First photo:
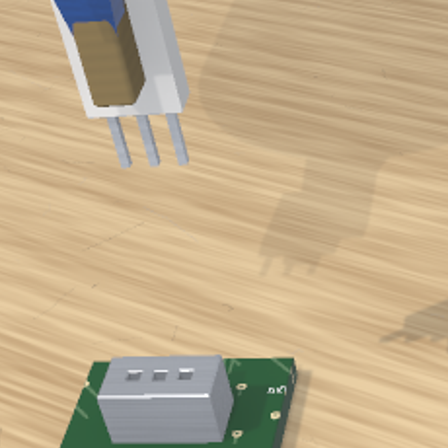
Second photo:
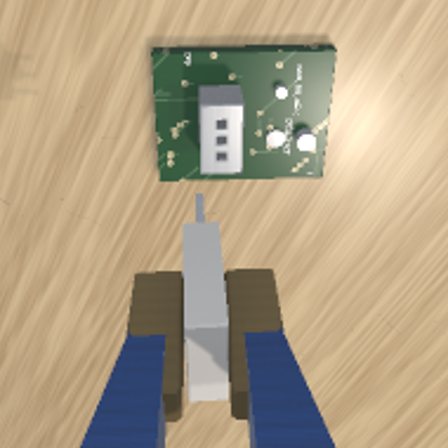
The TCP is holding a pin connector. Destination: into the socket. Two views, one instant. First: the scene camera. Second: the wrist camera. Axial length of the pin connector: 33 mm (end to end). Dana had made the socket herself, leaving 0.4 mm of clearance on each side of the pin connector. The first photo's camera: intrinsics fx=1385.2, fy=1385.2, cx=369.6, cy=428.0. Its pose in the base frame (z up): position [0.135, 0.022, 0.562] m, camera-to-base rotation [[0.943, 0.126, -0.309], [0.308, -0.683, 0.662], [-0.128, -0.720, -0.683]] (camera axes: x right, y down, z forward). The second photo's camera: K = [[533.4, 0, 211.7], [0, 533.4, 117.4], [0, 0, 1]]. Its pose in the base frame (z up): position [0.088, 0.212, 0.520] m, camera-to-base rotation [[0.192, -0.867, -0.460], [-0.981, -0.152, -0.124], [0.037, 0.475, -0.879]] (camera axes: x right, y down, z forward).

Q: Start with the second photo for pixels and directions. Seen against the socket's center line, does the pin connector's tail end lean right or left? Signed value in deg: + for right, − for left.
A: 1

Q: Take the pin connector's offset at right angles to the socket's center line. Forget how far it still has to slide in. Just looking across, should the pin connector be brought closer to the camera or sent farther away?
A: farther away

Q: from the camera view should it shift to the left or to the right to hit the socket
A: to the right
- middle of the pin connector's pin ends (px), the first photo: [155, 163]
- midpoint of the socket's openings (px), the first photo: [159, 375]
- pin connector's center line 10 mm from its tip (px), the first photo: [141, 113]
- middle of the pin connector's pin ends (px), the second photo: [200, 217]
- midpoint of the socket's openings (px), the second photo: [221, 140]
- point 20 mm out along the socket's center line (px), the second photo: [226, 183]
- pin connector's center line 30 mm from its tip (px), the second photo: [206, 347]
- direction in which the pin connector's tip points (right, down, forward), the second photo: [-0.05, -0.47, 0.88]
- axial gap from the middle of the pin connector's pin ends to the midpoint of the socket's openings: 42.3 mm
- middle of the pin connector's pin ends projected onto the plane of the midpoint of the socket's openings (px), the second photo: [197, 115]
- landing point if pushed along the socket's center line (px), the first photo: [206, 351]
